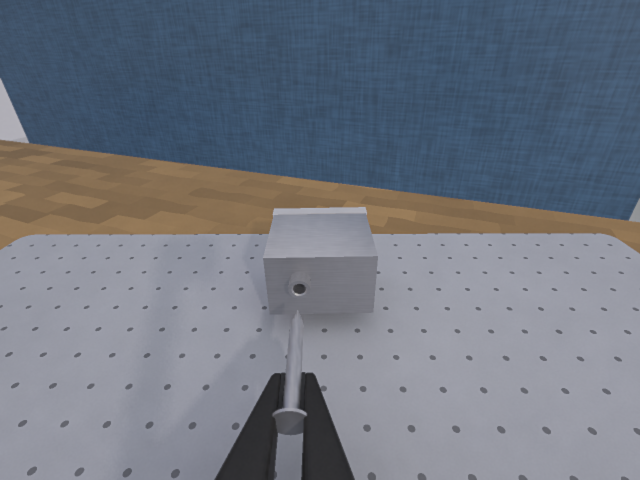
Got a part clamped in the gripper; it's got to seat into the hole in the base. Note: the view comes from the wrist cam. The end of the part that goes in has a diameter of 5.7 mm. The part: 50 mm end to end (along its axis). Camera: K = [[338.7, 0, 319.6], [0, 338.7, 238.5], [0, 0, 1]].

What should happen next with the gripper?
It's lined up and straight, so slide it straight in.
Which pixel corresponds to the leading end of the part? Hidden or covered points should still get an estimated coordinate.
(297,311)
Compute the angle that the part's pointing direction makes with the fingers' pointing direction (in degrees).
0°
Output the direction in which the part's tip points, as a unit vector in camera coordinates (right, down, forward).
[-0.01, -0.50, 0.87]
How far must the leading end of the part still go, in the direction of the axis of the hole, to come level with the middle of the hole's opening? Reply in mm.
15 mm
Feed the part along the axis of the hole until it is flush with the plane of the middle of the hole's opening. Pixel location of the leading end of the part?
(299,289)
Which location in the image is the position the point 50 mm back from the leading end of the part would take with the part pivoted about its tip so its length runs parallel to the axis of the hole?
(290,423)
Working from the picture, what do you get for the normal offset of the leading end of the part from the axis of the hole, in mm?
0 mm
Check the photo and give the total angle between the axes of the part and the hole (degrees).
0°
